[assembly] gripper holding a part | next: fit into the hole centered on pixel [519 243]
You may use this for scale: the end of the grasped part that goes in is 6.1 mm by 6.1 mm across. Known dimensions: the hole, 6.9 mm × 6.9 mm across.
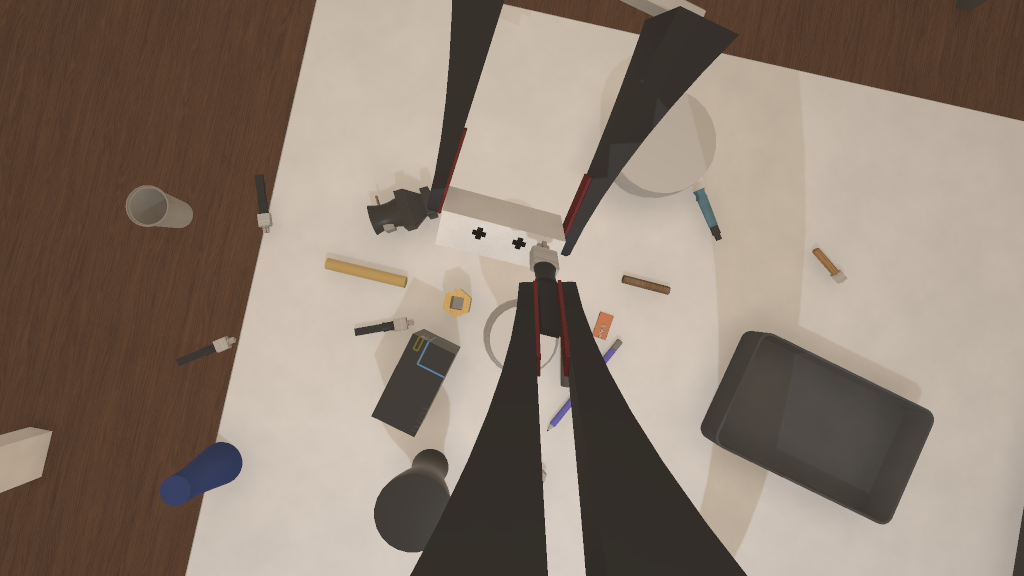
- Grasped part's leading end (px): [542, 245]
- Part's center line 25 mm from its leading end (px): [545, 275]
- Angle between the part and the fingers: 1 deg
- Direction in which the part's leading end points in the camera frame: [0.02, -0.61, 0.80]
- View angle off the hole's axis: 32 deg
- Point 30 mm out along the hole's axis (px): [519, 278]
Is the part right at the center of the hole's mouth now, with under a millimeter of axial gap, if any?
No
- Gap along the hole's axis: 5 mm
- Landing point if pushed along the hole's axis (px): [542, 240]
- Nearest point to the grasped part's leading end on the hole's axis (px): [519, 249]
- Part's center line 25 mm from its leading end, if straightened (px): [545, 275]
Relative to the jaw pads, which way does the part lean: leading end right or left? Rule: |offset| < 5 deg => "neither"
neither
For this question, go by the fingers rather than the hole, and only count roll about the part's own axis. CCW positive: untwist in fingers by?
+19°
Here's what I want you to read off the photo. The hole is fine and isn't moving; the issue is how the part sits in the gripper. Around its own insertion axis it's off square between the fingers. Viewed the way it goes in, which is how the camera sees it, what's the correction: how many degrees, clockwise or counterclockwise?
19 degrees counterclockwise
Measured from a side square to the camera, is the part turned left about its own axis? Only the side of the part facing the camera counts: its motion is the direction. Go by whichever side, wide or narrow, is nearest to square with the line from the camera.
No
